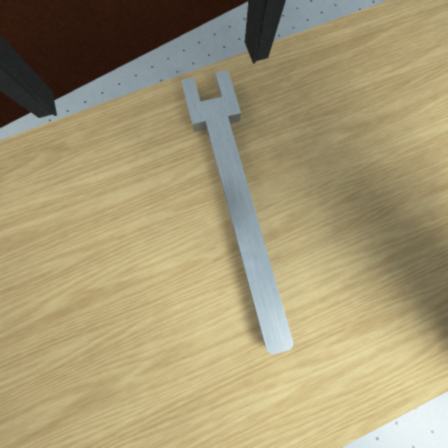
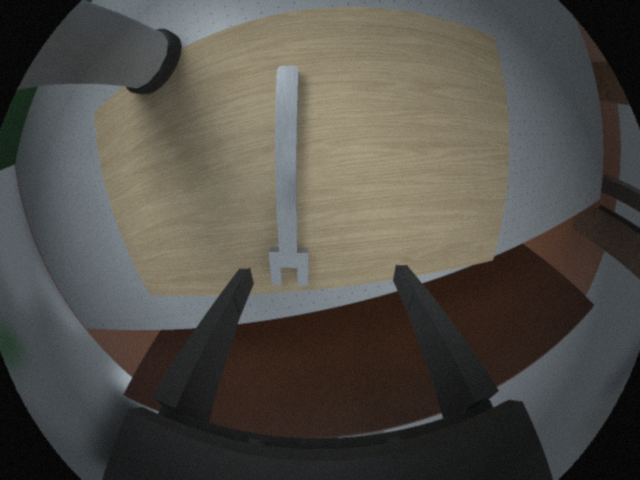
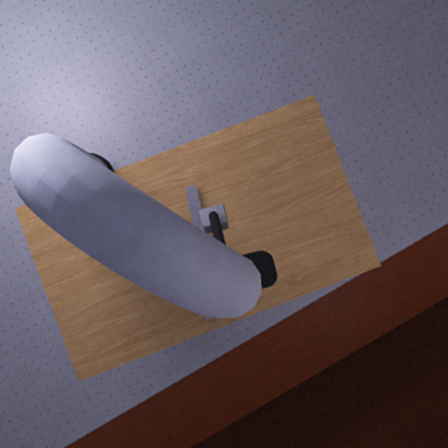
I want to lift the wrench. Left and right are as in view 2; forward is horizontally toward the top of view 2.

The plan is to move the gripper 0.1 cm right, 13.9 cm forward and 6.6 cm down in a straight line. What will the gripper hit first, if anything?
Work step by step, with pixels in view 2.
Path of the gripper's tip: [323, 275] to [323, 76]
Height above the table: 10.8 cm to 4.1 cm
Nothing is in the way.
Answer: Nothing
